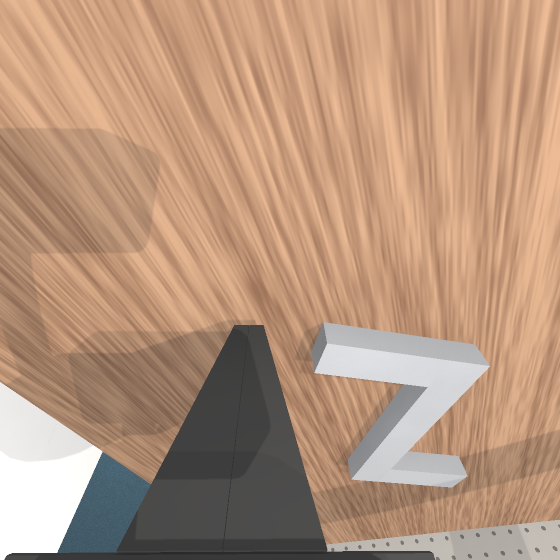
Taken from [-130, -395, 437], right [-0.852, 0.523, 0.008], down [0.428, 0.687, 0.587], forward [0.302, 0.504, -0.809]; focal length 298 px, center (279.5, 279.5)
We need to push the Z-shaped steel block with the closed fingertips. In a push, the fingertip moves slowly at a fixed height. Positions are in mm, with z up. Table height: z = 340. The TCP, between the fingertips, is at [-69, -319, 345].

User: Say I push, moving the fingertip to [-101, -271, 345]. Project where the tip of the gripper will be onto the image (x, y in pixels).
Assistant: [361, 369]

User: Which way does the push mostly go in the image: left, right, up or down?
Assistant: right

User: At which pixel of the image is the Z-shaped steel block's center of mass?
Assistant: [402, 423]

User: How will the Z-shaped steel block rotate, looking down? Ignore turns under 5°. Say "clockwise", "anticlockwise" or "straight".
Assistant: clockwise

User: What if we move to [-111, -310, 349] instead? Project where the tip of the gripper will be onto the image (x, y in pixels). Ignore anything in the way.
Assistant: [348, 317]

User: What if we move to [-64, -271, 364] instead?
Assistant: [297, 429]

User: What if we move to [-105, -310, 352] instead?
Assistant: [335, 329]

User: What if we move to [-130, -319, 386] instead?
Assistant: [427, 365]

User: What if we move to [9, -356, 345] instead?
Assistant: [64, 351]
